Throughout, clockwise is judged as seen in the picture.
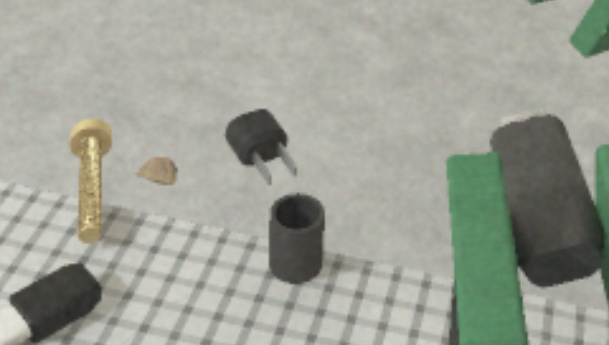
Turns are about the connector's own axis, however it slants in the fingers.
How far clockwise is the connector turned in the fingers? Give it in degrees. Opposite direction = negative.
-11
